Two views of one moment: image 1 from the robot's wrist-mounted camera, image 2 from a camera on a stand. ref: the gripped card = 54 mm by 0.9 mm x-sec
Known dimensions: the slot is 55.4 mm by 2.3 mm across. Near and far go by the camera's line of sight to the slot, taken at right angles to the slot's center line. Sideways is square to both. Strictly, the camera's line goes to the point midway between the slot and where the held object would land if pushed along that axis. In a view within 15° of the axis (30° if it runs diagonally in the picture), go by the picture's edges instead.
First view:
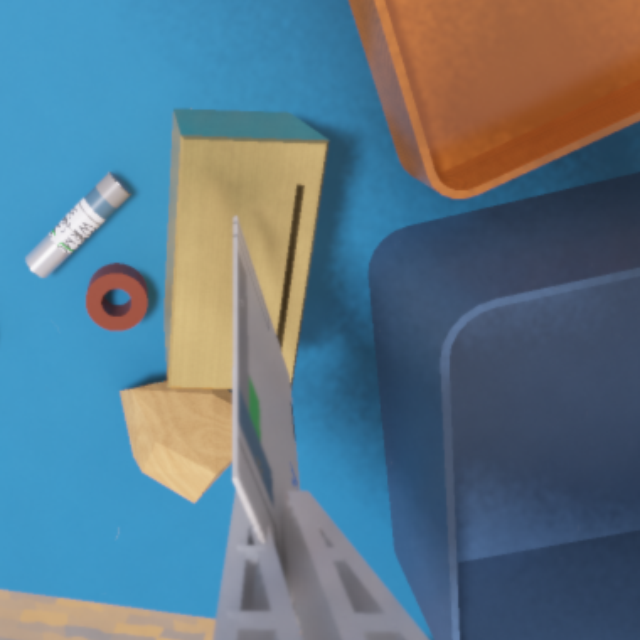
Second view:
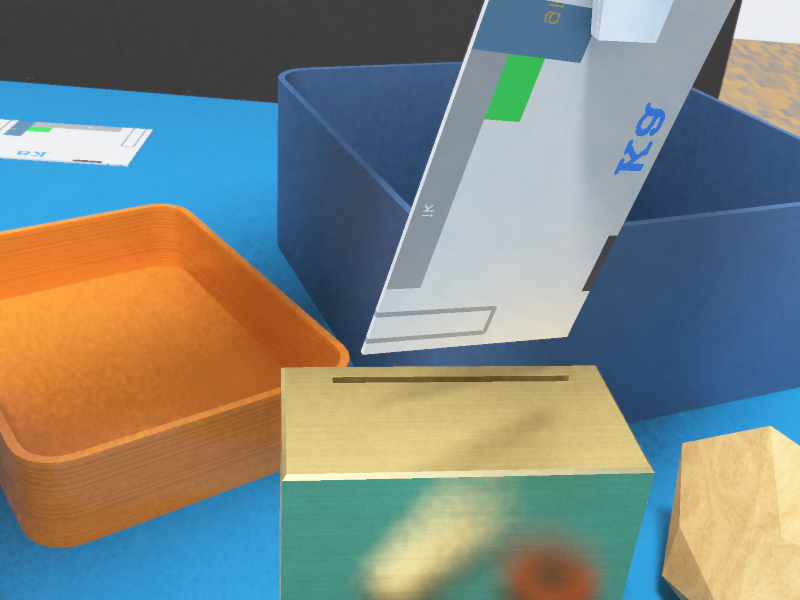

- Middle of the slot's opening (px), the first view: x=287, y=282
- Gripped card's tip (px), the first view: x=264, y=303
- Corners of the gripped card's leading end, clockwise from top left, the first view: x=235, y=221, x=238, y=220, x=288, y=372, x=285, y=373
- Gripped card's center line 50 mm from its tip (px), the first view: x=271, y=434
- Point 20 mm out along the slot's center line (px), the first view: x=301, y=308
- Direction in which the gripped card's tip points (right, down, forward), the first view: [0.09, -0.65, 0.75]
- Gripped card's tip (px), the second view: x=471, y=344
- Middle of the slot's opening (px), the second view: x=453, y=379
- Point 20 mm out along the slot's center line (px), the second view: x=462, y=303
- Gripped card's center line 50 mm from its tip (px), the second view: x=562, y=133
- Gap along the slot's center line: 15.0 mm
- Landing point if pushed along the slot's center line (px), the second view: x=463, y=402
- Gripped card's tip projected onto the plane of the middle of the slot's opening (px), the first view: x=256, y=283
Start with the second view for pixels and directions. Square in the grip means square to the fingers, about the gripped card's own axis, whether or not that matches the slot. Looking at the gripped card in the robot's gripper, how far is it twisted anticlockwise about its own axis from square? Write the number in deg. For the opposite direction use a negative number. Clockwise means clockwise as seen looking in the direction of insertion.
23
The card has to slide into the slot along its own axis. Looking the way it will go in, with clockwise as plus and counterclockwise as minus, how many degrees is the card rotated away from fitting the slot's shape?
-23°
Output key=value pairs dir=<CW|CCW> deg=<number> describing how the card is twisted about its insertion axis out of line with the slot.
dir=CCW deg=23
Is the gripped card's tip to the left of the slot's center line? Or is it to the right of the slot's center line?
Right
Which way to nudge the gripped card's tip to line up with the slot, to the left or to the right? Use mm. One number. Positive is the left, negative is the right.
2.8
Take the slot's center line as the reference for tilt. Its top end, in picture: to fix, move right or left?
left
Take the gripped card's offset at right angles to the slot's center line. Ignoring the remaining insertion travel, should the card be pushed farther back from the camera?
Yes.
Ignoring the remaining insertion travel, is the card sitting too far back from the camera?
No.
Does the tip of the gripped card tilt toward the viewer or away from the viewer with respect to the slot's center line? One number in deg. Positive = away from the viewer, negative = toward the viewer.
2
